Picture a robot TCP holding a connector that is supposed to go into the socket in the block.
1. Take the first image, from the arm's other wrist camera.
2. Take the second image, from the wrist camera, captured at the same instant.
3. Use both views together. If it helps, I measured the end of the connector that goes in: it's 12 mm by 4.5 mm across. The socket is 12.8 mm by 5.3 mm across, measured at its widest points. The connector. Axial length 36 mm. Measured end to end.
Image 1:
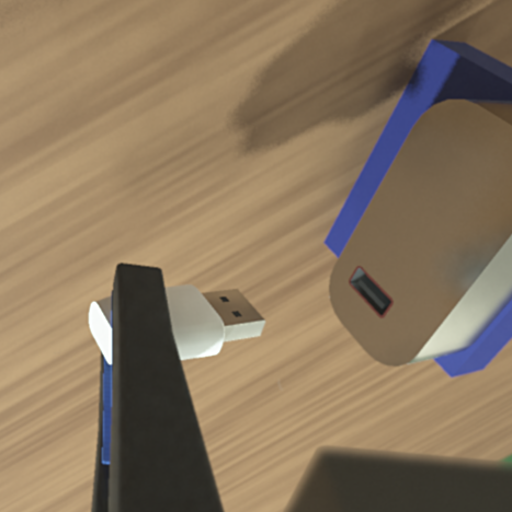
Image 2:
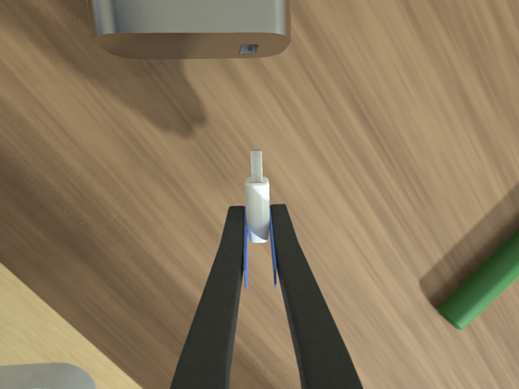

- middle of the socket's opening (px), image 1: (370, 291)
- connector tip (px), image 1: (248, 311)
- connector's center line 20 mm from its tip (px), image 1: (171, 322)
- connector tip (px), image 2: (255, 149)
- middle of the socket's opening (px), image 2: (248, 49)
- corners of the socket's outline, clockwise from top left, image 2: (242, 44), (257, 44), (253, 53), (240, 54)
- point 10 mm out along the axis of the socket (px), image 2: (249, 79)
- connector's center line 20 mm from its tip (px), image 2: (257, 199)
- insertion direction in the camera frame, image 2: [-0.04, -0.97, -0.22]
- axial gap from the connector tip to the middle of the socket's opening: 36.0 mm
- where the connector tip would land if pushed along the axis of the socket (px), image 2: (251, 49)
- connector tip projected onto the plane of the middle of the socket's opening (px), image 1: (366, 293)
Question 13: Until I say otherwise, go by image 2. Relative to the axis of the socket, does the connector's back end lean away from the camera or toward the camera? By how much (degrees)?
0°
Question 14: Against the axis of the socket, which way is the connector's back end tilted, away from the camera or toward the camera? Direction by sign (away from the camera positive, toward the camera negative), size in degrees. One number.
0
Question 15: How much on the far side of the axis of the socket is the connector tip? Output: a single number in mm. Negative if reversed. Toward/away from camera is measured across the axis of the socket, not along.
+0.6
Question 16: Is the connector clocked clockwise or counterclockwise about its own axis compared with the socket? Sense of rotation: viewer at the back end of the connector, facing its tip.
counterclockwise
